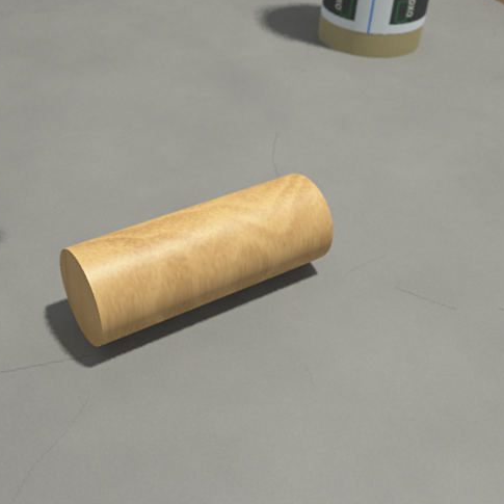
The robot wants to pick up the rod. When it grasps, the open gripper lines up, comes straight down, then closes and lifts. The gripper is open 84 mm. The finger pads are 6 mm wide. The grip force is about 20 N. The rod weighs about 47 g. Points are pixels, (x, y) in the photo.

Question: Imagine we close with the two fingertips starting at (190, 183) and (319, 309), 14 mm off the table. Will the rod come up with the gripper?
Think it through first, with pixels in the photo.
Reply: Way in: clear.
The fingers overlap it by 19 mm from their tips.
Width at the pads: 32 mm
Once gripped, the pads press on it head-on.
Weight: about 47 g
Center of mass: (200, 254), 21 mm horizontally from the middle of where it's gripped
The pads can hold that.
Answer: Yes.
